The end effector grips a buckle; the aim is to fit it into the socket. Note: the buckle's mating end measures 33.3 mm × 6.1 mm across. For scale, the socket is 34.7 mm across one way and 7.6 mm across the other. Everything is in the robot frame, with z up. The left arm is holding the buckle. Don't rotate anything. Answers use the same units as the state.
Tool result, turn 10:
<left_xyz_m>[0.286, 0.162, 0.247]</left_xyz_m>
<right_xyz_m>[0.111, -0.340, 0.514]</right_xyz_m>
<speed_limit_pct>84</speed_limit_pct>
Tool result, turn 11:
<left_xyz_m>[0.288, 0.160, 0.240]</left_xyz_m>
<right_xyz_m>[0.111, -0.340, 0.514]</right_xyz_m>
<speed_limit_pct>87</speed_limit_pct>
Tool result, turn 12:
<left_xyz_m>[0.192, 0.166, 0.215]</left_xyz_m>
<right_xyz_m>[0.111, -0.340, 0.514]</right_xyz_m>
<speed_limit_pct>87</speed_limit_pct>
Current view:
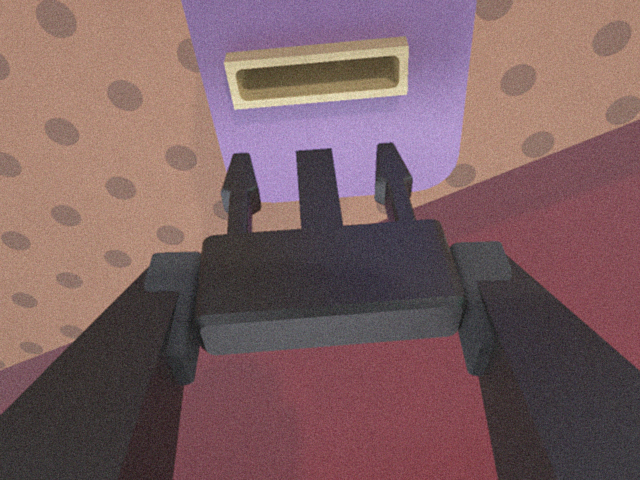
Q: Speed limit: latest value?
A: 87%

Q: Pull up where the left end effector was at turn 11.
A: [0.288, 0.160, 0.240]

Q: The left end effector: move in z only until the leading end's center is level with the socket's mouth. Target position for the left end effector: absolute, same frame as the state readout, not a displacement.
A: [0.192, 0.166, 0.191]

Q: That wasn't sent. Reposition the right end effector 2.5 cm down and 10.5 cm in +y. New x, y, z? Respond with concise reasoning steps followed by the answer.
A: Now at [0.111, -0.340, 0.514]
Move by [0.000, 0.105, -0.025]
x: 0.111 + 0.000 = 0.111
y: -0.340 + 0.105 = -0.235
z: 0.514 - 0.025 = 0.489
Answer: [0.111, -0.235, 0.489]
